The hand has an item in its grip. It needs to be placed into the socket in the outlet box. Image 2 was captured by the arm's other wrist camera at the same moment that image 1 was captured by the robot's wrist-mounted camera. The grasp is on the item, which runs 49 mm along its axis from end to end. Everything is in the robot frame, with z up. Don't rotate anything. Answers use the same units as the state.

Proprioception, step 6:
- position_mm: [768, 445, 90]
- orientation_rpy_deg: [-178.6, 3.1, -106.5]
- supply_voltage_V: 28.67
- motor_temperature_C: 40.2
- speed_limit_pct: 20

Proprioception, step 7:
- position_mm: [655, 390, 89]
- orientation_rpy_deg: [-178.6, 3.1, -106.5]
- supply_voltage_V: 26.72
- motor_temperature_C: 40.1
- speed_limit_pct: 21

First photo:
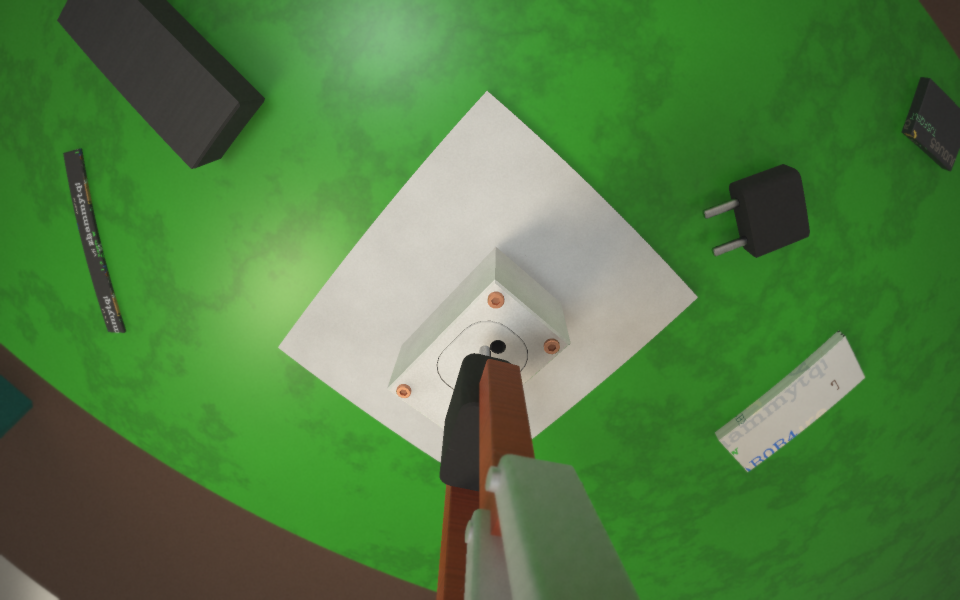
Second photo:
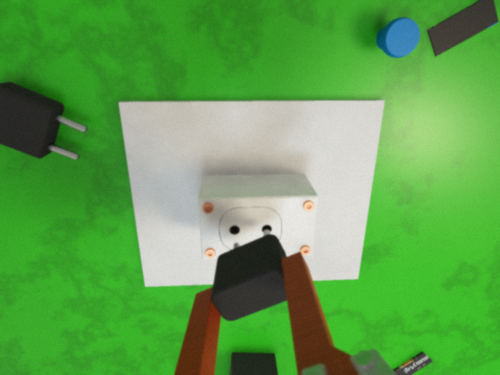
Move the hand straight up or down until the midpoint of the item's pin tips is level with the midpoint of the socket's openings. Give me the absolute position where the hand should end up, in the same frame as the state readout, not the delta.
[655, 390, 81]

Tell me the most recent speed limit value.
21%

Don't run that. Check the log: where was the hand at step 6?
[768, 445, 90]

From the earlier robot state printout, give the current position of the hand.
[655, 390, 89]

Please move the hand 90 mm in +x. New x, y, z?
[745, 390, 89]
